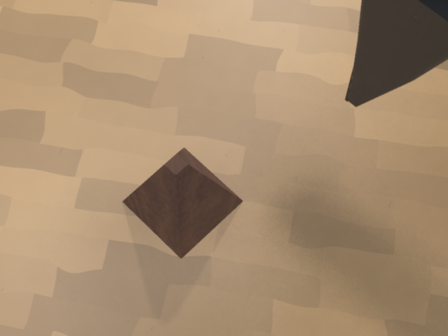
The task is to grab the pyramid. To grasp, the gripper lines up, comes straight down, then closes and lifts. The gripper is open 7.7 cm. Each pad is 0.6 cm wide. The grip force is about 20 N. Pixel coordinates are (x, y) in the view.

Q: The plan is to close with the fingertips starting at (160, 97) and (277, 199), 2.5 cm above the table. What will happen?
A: The fingers miss it, and close on air.
